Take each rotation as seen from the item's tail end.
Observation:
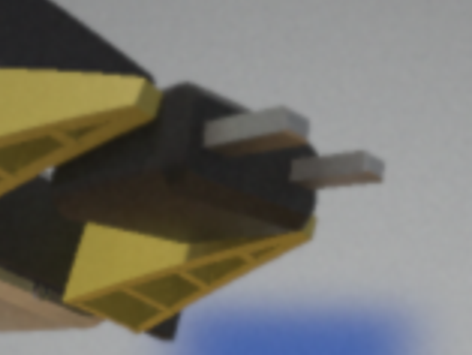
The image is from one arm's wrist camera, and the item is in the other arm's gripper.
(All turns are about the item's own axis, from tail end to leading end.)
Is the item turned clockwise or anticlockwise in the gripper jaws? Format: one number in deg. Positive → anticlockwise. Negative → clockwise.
-15
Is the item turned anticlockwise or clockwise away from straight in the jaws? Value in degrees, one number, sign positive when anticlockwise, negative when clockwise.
-15
